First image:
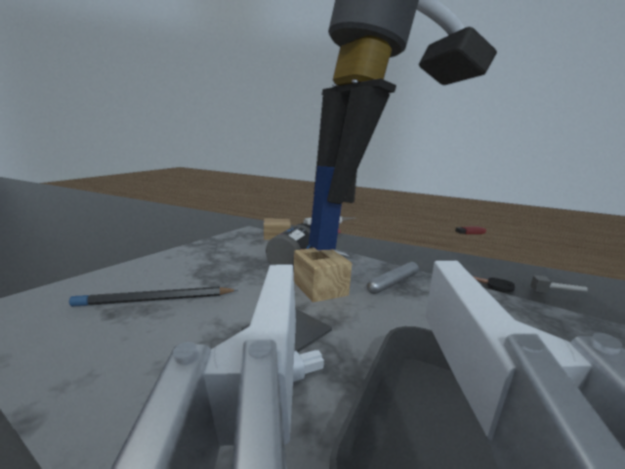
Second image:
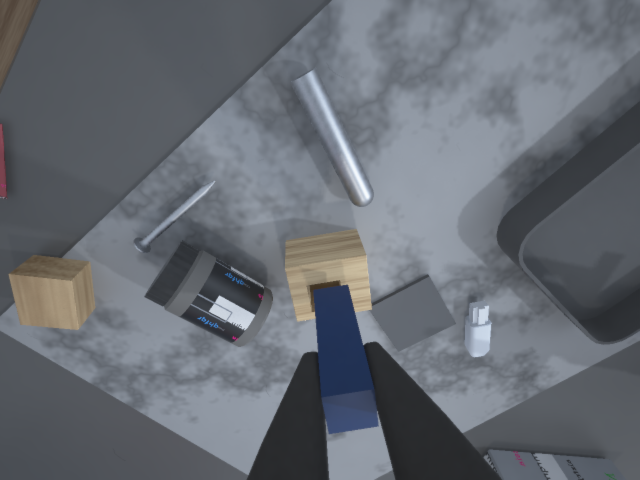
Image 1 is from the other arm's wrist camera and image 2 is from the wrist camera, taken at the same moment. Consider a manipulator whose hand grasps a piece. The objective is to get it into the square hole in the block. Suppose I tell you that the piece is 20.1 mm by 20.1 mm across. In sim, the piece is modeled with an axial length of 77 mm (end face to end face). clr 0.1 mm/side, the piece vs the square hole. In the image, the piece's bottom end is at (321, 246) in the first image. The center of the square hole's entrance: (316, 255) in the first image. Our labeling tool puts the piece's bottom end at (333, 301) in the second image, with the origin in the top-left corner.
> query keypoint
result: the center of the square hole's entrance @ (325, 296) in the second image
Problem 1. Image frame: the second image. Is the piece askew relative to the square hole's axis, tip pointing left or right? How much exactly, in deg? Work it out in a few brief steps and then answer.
Tip at (333, 301)
50 mm back along its center line: (342, 362)
If it were straight, that would be at (344, 368)
The difference has a component of 0.4 px left
At about 2.19 px/mm, that's 0.4 / 2.19 = 0.2 mm
Its tail end leans asin(0.2 / 50) = 0° that way
Answer: 0°
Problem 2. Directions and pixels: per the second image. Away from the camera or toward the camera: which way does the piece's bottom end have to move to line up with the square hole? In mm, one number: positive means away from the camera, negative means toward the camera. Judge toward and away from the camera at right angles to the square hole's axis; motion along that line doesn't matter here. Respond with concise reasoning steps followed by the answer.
The second image: tip at (333, 301), square hole at (325, 296)
The first image: tip at (321, 246), square hole at (316, 255)
Let g be the gap along the axis, d the offset away from the second image's camera, and s the offset to the right in the second image
s ≈ 3.9 mm
In the second image it looks 3.7 mm out along the axis: 0.59 g + 0.8 d - 0.01 s = 3.7
In the first image it looks 9.0 mm out along the axis: 0.93 g - 0.16 d - 0.32 s = 9.0
Solving: g = 10.5 mm, d = -3.1 mm
Answer: +3.1
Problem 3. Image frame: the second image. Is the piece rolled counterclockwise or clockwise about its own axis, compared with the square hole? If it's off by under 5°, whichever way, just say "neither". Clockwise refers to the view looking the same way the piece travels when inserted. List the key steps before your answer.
Across its tip, its midline runs from (315, 304) to (350, 299)
Matched to the square hole, that would run from (315, 304) to (350, 299)
So it's rolled about 0°
Answer: neither
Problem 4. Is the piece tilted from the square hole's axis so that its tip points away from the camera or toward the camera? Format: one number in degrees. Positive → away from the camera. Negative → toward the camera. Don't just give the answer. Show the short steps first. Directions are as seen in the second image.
If it were straight, the piece would be seen about 37° from end-on
It's seen about 34° from end-on
Its tail end leans 37 - 34 = 3° toward the camera, so its tip points away from the camera
Answer: +3
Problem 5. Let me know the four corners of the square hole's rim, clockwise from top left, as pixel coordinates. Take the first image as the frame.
(303, 253), (321, 251), (330, 257), (312, 260)
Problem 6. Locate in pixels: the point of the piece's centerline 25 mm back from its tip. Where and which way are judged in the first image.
(324, 222)
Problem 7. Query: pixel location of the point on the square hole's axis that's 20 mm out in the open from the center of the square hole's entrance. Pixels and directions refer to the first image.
(317, 236)
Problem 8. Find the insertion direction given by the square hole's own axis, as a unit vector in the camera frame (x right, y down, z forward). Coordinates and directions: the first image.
[-0.04, 0.95, 0.32]
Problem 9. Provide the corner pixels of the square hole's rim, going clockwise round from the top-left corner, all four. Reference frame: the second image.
(306, 285), (340, 280), (344, 306), (311, 312)
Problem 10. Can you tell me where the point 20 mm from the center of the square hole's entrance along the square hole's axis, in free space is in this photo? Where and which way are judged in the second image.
(328, 317)
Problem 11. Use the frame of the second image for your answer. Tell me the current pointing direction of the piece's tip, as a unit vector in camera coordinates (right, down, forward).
[-0.06, -0.40, 0.92]
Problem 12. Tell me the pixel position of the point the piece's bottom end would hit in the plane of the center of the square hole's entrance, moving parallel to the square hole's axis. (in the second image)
(331, 291)
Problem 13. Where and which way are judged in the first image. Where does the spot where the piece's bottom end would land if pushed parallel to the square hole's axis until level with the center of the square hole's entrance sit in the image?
(321, 256)
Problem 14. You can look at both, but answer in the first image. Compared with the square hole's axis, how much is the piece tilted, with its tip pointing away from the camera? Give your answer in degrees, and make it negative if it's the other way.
-2
